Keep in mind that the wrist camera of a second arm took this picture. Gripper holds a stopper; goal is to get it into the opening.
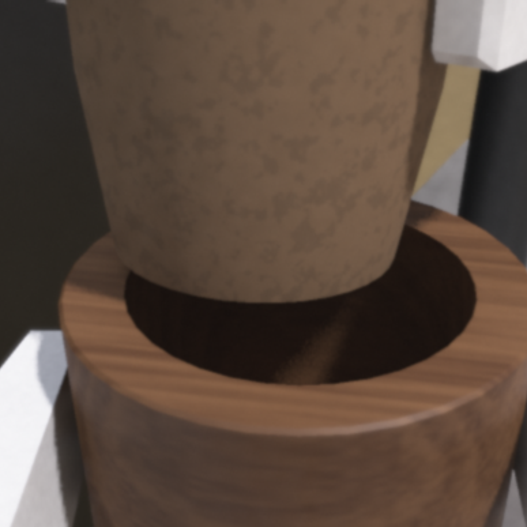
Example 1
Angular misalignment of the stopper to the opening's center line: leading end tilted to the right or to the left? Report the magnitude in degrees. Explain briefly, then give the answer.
Leading end at (255, 241)
20 mm back along its center line: (262, 27)
If it were straight, that would be at (251, 32)
The difference has a component of 10.5 px to the right
At about 11.54 px/mm, that's 10.5 / 11.54 = 0.9 mm
Its rear end leans asin(0.9 / 20) = 3° that way, so its leading end points to the left
Answer: left, 3°
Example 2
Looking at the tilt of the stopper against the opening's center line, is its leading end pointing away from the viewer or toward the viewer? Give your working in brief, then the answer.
If it were straight, the stopper would be seen about 62° from end-on
It's seen about 68° from end-on
Its rear end leans 68 - 62 = 6° away from the viewer, so its leading end points toward the viewer
Answer: toward
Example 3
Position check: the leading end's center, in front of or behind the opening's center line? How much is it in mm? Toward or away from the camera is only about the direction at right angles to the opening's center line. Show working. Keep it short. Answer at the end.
Leading end at (255, 241), opening at (300, 282)
Gap along the axis ≈ 1.5 mm
Pushed straight in, it lands at (255, 255)
Its miss has a component of 27.4 px away from the viewer
Scale that way ≈ 5.06 px/mm
Offset = 27.4 / 5.06 = 5.4 mm
Answer: behind, 5.4 mm
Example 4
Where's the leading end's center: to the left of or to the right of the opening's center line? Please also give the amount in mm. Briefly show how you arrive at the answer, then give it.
Leading end at (255, 241), opening at (300, 282)
Gap along the axis ≈ 1.5 mm
Pushed straight in, it lands at (255, 255)
Its miss has a component of 44.5 px to the left
Scale that way ≈ 10.29 px/mm
Offset = 44.5 / 10.29 = 4.3 mm
Answer: left, 4.3 mm
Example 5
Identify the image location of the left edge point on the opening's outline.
(125, 282)
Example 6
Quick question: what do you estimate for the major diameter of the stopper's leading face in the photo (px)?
280 px
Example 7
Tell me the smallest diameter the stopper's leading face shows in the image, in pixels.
108 px
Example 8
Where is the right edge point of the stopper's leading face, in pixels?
(393, 246)
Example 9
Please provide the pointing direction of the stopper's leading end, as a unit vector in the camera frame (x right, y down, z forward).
[-0.05, 0.85, 0.52]
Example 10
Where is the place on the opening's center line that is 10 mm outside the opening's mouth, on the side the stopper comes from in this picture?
(301, 184)
